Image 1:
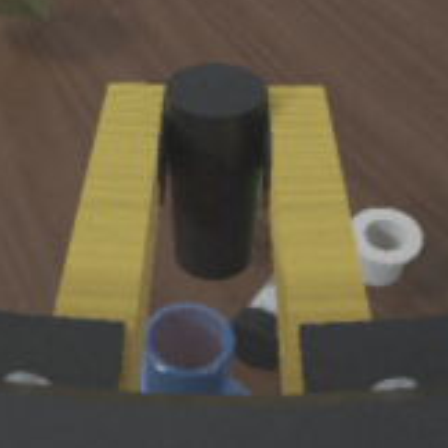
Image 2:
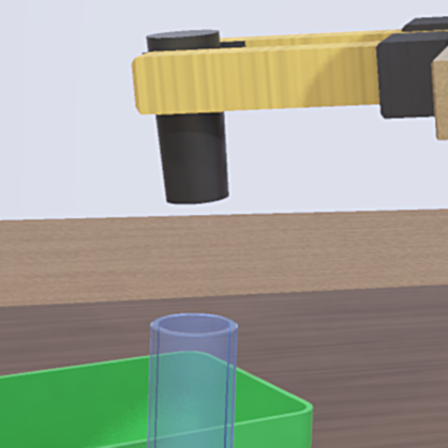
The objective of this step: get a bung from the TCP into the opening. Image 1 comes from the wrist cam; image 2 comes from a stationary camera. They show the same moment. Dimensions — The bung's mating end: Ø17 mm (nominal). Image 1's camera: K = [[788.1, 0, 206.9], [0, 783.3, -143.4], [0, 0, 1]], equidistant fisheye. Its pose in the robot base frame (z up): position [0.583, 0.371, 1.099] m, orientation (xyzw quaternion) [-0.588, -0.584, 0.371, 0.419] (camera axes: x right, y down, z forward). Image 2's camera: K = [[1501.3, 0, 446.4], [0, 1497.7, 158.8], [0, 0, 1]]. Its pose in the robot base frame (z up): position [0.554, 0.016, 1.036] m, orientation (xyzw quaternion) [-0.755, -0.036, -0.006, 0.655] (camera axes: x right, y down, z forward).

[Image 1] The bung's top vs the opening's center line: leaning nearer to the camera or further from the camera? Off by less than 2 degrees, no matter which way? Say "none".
further
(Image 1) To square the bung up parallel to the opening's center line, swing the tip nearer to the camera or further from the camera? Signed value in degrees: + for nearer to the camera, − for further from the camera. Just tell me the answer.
-6
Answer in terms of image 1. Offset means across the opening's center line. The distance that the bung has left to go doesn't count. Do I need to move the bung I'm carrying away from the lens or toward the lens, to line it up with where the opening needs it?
I need to move it toward the lens.
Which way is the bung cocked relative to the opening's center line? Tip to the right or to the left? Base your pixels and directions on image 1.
right
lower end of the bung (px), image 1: (213, 253)
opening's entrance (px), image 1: (187, 337)
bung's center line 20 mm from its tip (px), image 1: (214, 180)
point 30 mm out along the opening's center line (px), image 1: (193, 261)
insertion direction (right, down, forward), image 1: [-0.05, 0.93, 0.37]
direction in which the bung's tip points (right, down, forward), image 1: [-0.01, 0.96, 0.27]
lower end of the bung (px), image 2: (197, 198)
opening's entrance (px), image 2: (194, 323)
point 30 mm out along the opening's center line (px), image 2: (198, 206)
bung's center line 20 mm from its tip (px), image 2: (190, 119)
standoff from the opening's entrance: 31.3 mm
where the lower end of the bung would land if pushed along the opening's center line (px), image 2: (193, 319)
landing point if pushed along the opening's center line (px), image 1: (205, 334)
